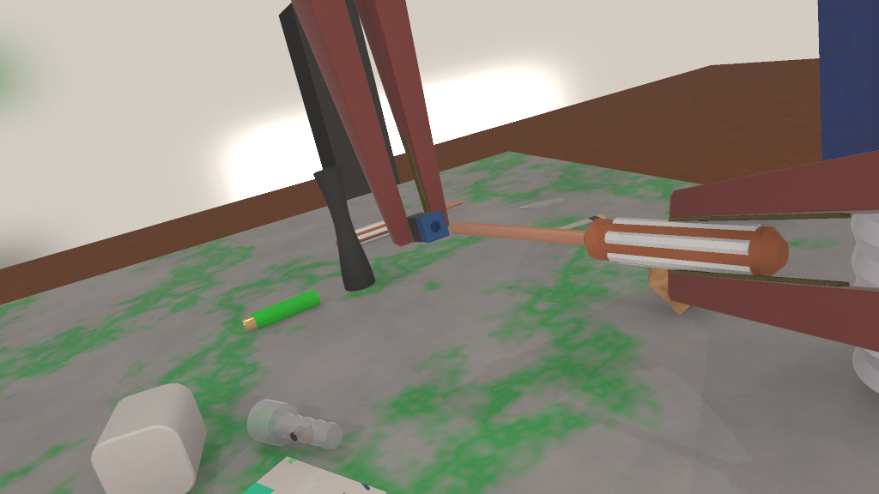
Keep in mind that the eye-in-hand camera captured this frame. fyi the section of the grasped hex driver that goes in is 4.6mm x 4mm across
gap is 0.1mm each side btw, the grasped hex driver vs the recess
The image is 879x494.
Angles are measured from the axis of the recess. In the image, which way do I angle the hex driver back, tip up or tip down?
Tip down
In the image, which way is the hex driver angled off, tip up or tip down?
Tip up
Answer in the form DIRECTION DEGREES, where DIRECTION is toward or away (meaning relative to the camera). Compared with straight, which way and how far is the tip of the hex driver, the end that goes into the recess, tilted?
toward 15
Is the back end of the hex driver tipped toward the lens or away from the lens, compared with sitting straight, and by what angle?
Away from the lens, 15°
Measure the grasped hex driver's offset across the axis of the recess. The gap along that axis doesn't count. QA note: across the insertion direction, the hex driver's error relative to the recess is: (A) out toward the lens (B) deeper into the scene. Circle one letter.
A
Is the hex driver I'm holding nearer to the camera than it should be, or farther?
It's nearer than it should be.
